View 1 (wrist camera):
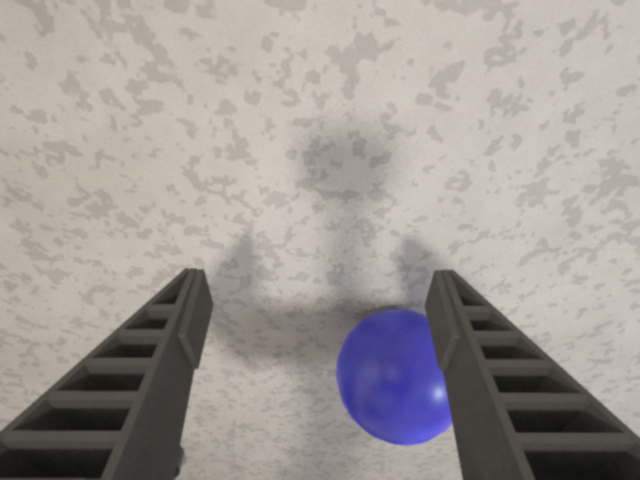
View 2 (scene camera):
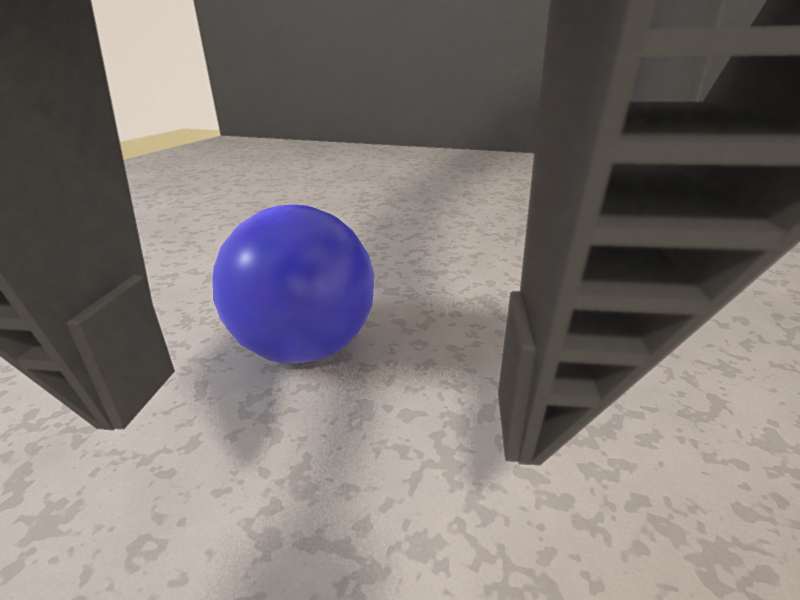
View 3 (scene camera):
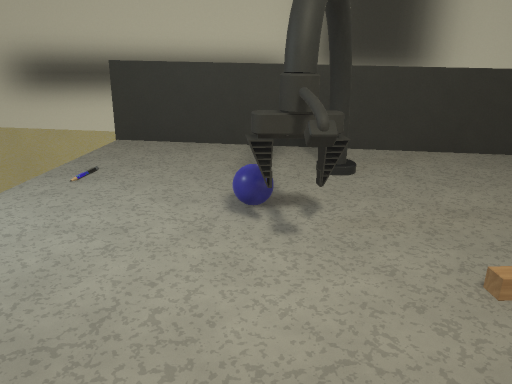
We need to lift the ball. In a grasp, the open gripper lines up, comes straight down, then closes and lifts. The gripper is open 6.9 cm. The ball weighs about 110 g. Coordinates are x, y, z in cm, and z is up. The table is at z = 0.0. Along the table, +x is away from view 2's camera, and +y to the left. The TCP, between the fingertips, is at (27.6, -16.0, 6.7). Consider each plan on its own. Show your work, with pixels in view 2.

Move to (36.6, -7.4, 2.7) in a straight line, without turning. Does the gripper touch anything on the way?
Path of the gripper's tip: (319, 411) to (154, 332)
Height above the table: 6.7 cm to 2.7 cm
After 11.0 cm, a finger hits the ball at (263, 322).
Answer: Yes.

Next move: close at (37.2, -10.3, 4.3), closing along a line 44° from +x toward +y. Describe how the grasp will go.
Open fingertips: (188, 264) and (264, 321)
Their height above the table: 4.3 cm
Way in: clear.
The fingers overlap it by 1.9 cm from their tips.
They meet a corner or a slope.
That's too steep for friction to hold.
Answer: It slips out as the fingers close.
